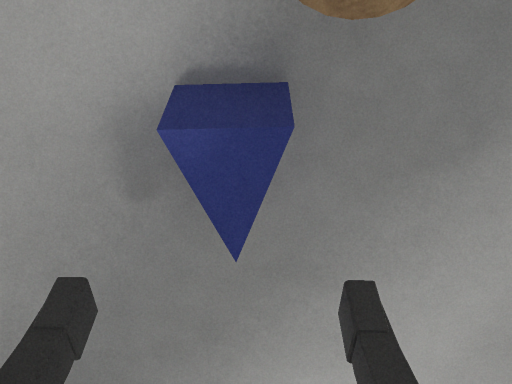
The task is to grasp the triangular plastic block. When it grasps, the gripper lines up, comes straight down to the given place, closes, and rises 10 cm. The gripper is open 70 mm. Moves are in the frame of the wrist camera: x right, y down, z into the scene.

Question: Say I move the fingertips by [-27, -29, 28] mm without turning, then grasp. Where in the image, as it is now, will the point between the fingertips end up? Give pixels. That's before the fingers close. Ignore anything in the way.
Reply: [145, 194]

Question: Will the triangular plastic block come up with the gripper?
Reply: No
